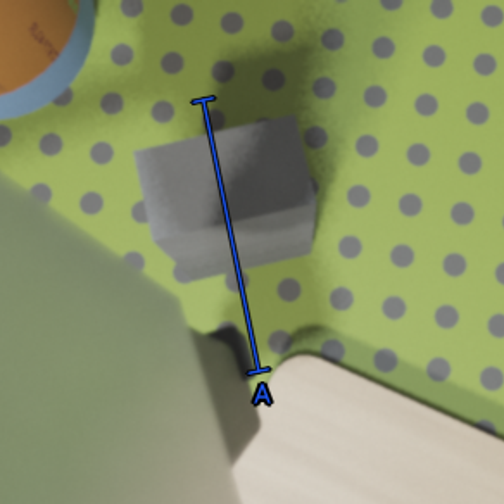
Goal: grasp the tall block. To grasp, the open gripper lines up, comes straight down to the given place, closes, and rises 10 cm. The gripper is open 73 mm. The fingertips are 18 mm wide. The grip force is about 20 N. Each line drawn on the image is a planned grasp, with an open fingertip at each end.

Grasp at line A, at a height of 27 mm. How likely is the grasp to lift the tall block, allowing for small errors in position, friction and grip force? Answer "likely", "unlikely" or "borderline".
likely
